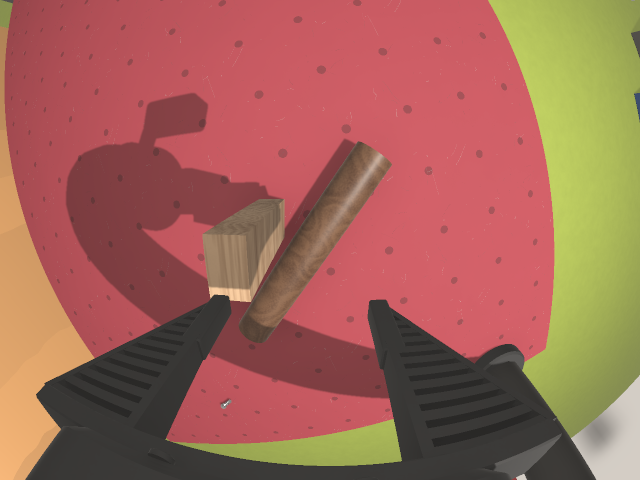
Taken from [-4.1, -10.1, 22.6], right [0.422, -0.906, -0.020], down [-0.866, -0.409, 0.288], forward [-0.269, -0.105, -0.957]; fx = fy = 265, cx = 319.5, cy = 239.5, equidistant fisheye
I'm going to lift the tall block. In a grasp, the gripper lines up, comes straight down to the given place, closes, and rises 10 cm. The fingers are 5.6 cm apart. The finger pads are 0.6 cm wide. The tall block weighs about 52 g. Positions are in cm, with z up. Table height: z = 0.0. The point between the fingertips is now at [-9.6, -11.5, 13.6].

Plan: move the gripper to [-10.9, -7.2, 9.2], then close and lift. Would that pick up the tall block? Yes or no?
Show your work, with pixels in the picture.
Open fingertips: [185, 253] and [275, 256]
Their height above the table: 9.2 cm
Way in: clear.
The fingers overlap it by 2.4 cm from their tips.
Width at the pads: 2.3 cm
Once gripped, the pads press on it head-on.
Weight: about 52 g
Center of mass: [255, 235], 0.1 cm horizontally from the middle of where it's gripped
The pads can hold that.
Answer: Yes
